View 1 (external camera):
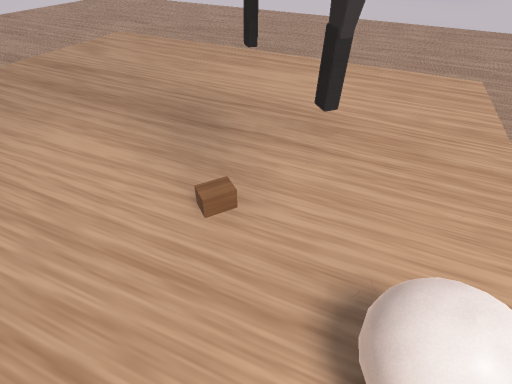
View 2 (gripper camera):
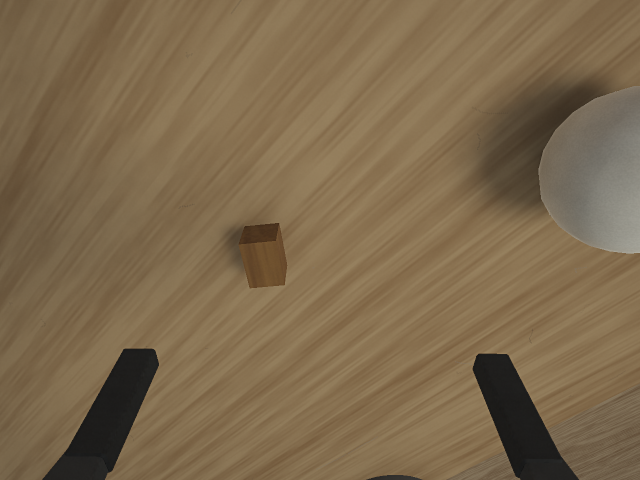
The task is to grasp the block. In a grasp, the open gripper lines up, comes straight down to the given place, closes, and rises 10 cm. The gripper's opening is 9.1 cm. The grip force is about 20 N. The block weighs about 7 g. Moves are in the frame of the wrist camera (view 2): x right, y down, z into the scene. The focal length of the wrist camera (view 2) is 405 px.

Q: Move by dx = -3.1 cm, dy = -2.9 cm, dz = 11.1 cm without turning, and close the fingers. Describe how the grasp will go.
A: It's held firmly, and lifts cleanly.

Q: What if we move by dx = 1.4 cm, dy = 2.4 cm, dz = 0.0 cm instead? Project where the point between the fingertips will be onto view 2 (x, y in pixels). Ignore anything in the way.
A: [364, 440]

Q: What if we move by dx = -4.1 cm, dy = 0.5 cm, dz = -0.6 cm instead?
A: [167, 382]

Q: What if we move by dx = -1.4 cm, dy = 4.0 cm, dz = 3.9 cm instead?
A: [281, 433]

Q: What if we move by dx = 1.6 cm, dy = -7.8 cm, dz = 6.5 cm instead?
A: [352, 141]

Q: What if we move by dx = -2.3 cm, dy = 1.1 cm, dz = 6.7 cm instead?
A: [267, 339]

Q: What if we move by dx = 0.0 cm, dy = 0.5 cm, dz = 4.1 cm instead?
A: [317, 341]

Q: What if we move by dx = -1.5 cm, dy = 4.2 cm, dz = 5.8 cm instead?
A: [282, 415]

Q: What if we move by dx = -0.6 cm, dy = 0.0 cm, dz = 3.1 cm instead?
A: [300, 334]
